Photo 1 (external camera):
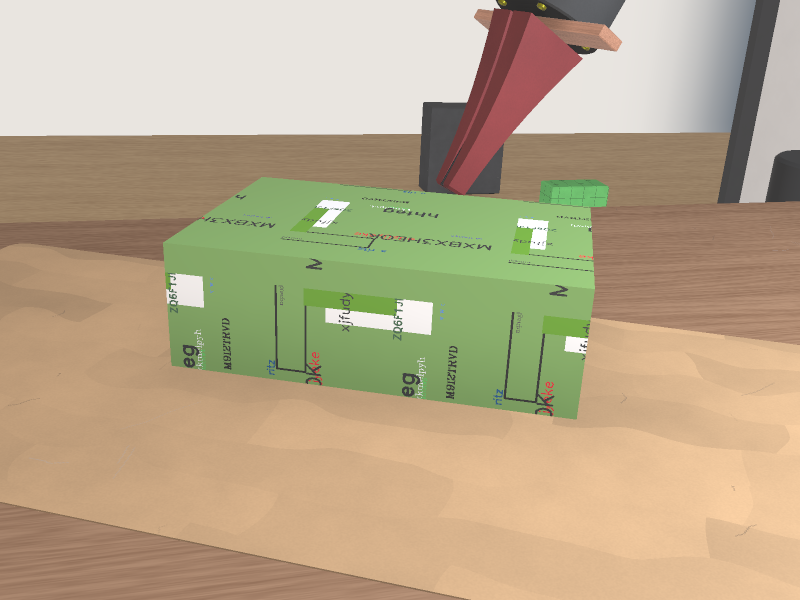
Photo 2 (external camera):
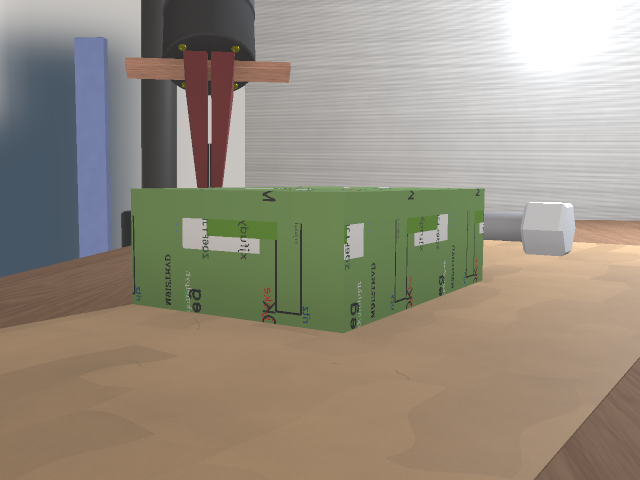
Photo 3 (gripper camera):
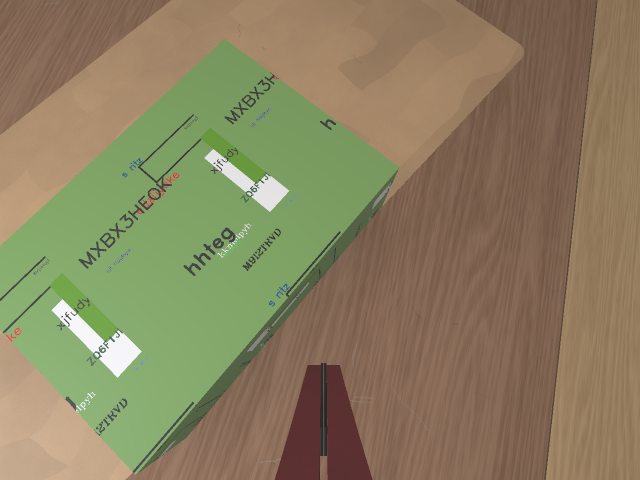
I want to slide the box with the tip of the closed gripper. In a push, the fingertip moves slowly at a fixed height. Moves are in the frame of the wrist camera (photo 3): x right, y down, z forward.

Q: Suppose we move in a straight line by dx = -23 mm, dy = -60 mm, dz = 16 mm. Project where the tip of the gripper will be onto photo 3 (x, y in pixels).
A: (274, 234)

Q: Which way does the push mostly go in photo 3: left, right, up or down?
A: up

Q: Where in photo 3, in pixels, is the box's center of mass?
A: (205, 239)

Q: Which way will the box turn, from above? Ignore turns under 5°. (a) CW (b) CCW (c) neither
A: b
